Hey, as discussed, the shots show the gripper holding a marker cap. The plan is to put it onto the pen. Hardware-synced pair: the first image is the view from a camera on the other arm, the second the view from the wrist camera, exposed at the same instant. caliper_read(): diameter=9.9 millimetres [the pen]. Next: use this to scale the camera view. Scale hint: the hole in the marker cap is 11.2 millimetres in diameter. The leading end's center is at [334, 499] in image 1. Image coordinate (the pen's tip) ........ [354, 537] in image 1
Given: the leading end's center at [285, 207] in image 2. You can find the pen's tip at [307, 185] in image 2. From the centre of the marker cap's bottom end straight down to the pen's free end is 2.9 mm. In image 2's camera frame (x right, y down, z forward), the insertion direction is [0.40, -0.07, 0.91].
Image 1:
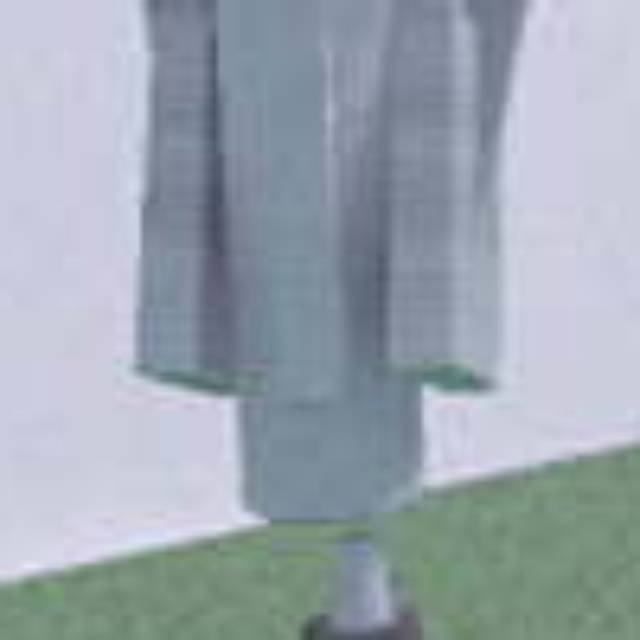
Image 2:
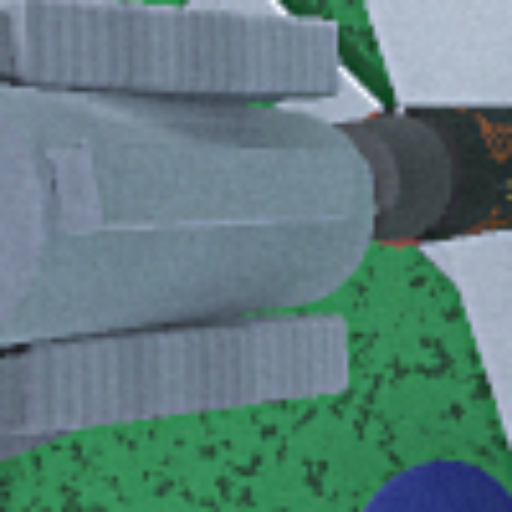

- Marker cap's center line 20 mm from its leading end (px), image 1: [321, 237]
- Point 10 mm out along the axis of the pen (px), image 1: [344, 405]
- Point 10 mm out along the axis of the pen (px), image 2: [242, 191]
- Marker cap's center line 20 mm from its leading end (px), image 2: [152, 211]
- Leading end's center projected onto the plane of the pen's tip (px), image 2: [303, 205]
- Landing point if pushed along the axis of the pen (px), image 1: [337, 537]

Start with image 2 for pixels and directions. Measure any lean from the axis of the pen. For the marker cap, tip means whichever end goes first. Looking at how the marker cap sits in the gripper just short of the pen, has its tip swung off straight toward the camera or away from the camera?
Its tip has swung 3° away from the camera.

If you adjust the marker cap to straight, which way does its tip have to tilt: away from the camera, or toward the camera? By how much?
Toward the camera, 3 degrees

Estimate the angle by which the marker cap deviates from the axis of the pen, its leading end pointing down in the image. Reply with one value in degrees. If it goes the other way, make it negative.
+2

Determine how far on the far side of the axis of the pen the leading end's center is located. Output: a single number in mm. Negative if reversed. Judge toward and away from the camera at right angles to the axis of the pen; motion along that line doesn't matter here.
+0.5

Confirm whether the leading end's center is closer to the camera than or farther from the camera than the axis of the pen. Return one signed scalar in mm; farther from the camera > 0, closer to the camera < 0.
+0.5

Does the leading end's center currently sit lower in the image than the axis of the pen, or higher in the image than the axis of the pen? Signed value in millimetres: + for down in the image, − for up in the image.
+1.4

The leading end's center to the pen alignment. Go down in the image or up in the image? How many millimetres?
1.4 mm up

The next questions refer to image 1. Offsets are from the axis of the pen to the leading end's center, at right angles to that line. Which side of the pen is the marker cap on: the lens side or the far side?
the far side

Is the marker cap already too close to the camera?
No

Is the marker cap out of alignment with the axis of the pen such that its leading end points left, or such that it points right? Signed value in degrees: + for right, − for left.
-1

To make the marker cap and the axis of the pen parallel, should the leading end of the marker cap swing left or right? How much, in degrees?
1 degree right
